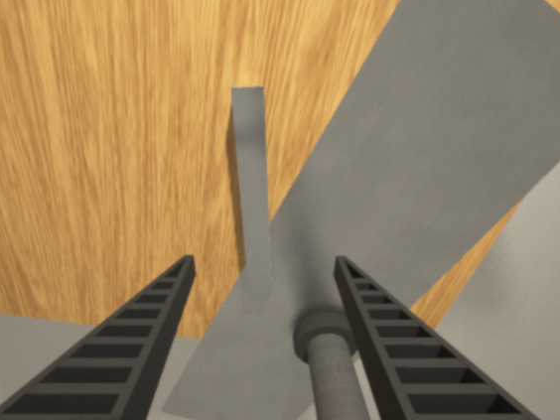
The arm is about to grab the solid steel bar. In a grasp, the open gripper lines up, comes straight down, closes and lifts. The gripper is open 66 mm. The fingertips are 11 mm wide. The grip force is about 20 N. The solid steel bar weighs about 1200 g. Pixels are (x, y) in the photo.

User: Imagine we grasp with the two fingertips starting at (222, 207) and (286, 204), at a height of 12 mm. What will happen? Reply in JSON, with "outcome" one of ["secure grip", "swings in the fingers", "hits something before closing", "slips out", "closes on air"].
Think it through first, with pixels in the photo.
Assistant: Way in: clear.
The fingers overlap it by 13 mm from their tips.
Width at the pads: 26 mm
Once gripped, the pads press on it head-on.
Weight: about 1200 g
Center of mass: (255, 206), 1 mm horizontally from the middle of where it's gripped
The pads can hold that.
Answer: {"outcome": "secure grip"}
